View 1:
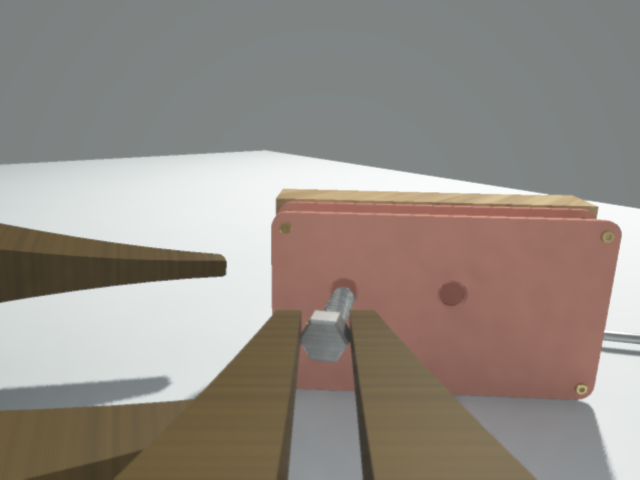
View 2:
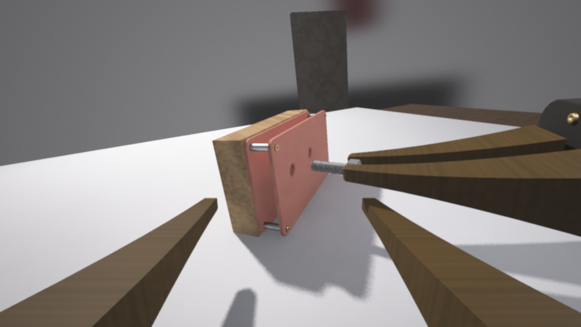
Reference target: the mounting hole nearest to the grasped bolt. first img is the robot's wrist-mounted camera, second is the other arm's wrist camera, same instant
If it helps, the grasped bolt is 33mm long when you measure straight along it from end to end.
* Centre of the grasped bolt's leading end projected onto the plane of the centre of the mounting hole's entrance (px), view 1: [343, 280]
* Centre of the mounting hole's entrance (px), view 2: [293, 170]
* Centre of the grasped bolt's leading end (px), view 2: [313, 165]
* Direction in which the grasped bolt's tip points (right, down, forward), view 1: [0.21, -0.26, 0.94]
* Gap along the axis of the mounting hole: 16 mm
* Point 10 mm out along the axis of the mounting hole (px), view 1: [343, 302]
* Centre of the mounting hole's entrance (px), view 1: [343, 292]
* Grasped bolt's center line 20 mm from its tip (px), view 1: [331, 322]
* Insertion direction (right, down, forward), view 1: [0.04, -0.26, 0.97]
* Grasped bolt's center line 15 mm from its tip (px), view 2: [333, 167]
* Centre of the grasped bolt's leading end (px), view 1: [343, 297]

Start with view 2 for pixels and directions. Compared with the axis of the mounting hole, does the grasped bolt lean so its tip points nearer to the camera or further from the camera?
Further

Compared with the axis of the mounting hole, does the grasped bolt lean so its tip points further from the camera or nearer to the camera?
Further

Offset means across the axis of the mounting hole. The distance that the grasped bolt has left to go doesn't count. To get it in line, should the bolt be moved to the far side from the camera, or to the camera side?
To the far side from the camera, 2 mm.
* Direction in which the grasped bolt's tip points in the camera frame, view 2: [-0.83, -0.10, 0.55]
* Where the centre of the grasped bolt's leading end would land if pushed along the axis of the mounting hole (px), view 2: [292, 164]
